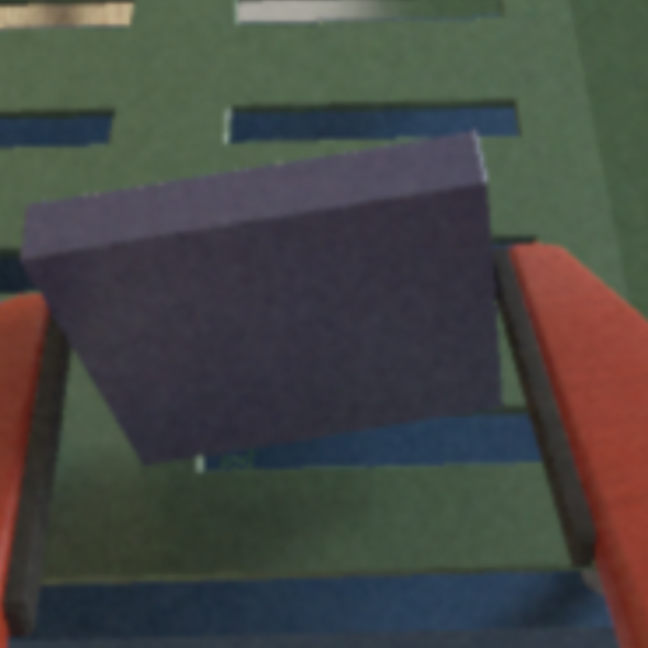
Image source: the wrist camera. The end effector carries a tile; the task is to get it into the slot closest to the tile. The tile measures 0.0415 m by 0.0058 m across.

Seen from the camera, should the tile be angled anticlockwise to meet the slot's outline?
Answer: No
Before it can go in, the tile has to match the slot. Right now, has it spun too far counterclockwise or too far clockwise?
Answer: counterclockwise
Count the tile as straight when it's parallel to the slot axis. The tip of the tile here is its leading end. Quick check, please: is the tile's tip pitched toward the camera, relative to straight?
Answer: No
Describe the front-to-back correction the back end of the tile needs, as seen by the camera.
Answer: Leaning away from the camera
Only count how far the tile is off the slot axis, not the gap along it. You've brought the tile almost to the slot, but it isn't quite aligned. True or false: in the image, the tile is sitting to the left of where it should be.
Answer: True
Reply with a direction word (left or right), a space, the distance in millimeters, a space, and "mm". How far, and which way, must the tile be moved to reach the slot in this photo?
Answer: right 7.0 mm
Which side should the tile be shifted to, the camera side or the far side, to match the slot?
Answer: The camera side, 1.4 mm.
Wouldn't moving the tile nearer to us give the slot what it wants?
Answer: Yes
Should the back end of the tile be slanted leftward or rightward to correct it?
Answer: It should be slanted rightward.
